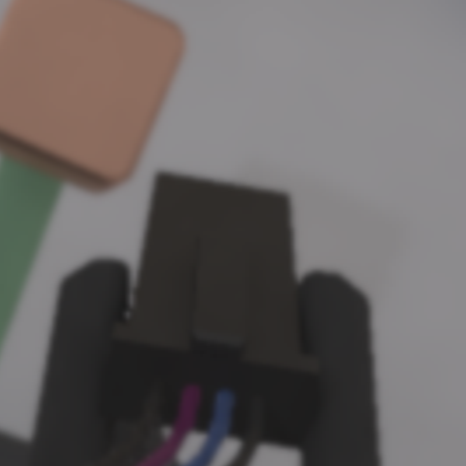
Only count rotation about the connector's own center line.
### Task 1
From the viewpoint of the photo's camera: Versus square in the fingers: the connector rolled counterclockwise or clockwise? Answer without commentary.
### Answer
clockwise

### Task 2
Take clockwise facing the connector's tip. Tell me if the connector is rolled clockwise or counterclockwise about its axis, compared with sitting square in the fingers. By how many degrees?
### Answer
7° counterclockwise
